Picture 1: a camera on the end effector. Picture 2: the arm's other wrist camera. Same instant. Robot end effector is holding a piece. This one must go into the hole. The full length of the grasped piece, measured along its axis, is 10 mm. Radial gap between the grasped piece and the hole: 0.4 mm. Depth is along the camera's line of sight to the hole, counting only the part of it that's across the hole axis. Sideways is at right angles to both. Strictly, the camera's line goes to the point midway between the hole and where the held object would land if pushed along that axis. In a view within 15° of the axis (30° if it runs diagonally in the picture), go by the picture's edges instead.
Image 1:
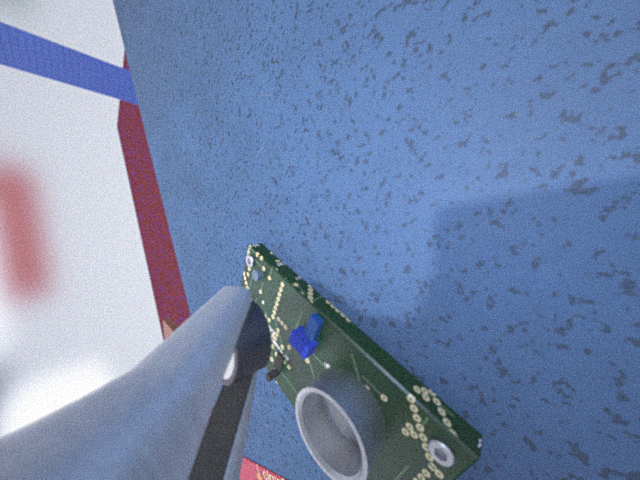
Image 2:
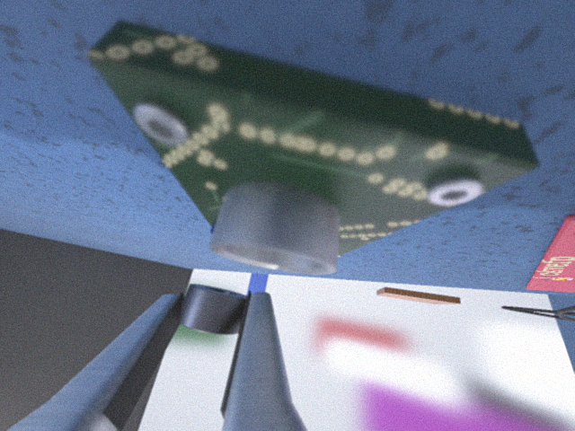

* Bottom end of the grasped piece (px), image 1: (252, 333)
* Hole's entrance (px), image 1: (326, 435)
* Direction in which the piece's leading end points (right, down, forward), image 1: [0.67, -0.02, 0.74]
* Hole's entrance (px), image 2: (272, 261)
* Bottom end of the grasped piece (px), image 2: (221, 291)
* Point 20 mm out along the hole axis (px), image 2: (250, 378)
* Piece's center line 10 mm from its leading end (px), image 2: (211, 323)
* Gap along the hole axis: 8.1 mm
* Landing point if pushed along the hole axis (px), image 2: (228, 267)
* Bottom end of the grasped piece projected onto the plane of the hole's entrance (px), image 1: (272, 323)
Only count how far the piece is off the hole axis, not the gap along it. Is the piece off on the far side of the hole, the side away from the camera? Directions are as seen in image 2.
Yes
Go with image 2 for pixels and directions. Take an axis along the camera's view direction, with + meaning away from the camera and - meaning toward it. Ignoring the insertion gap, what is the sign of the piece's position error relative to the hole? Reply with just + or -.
+
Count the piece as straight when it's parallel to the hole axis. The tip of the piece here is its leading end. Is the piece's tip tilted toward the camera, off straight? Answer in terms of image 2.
Yes.
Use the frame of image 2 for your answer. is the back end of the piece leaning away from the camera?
yes
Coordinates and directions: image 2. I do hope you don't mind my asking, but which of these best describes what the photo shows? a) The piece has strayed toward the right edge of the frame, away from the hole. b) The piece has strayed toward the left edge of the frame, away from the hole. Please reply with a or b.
b
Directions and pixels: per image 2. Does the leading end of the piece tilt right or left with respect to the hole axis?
Right
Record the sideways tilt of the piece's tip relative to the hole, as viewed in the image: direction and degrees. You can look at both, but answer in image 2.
Right, 3°
